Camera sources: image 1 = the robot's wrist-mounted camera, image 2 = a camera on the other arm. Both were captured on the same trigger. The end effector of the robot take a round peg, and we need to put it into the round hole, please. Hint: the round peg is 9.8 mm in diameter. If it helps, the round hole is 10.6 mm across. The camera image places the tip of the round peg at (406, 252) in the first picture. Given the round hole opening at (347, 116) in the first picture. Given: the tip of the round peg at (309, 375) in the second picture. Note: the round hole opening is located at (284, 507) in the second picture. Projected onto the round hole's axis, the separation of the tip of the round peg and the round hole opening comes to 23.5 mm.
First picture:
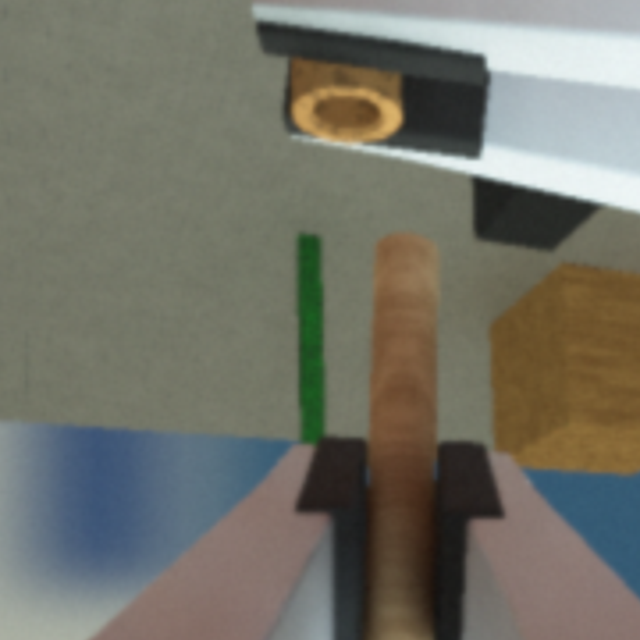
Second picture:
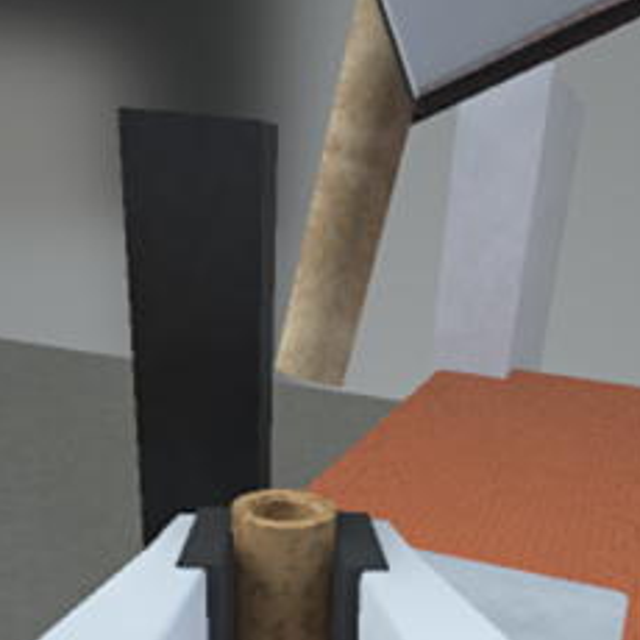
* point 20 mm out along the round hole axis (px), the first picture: (350, 239)
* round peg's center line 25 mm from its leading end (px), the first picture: (403, 399)
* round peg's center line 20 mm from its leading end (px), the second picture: (345, 224)
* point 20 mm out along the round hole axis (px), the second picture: (285, 384)
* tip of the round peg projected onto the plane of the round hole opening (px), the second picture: (306, 529)
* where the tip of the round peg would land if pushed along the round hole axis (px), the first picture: (402, 105)
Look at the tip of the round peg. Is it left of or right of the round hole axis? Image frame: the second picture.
right
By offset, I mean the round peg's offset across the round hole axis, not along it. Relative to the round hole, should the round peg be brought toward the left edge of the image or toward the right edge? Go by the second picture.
It should be brought toward the left edge.
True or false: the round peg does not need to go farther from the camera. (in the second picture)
False
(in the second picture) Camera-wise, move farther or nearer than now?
Farther
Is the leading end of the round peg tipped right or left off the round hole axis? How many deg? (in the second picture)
12.5° left
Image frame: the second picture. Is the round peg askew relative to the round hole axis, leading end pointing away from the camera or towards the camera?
towards
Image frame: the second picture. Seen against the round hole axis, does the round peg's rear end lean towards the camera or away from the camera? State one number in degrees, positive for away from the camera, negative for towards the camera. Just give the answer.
2.3
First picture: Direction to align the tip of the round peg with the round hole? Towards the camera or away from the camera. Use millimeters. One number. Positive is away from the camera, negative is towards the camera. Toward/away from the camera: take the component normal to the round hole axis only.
4
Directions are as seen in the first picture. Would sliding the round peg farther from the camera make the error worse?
No
